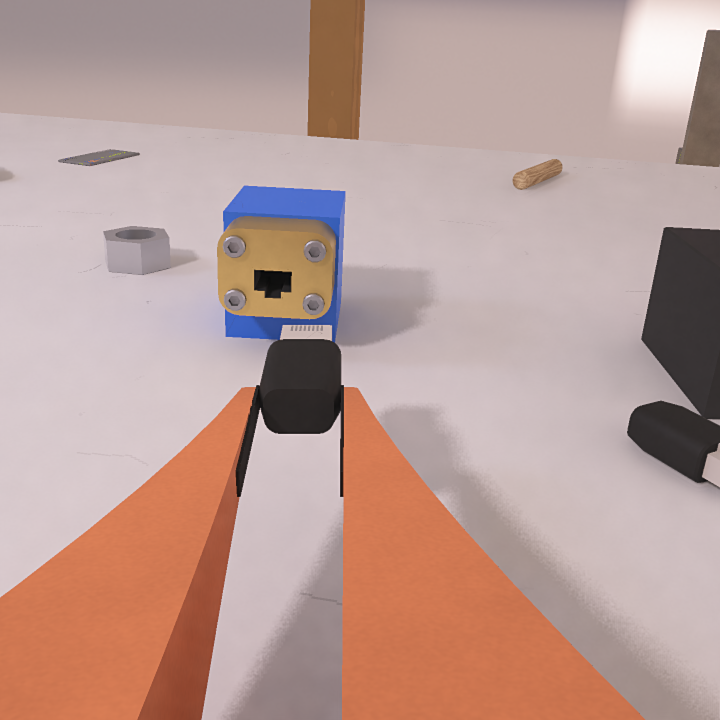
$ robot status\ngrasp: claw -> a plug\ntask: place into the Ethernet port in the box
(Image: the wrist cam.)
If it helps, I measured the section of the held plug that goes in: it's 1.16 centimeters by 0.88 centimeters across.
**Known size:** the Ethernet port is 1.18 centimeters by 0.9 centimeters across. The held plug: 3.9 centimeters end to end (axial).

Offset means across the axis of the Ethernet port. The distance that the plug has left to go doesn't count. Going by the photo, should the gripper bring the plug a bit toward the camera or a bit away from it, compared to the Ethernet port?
A bit away from the camera, 10.5 mm.
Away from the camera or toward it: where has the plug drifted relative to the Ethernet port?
Toward it
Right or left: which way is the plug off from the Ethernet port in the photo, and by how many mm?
Right, 13.7 mm
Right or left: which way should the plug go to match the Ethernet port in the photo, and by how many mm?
Left, 13.7 mm
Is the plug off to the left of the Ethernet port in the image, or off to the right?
It's off to the right.
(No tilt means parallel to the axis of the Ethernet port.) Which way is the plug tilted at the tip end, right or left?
Left
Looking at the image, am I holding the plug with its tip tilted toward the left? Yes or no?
Yes
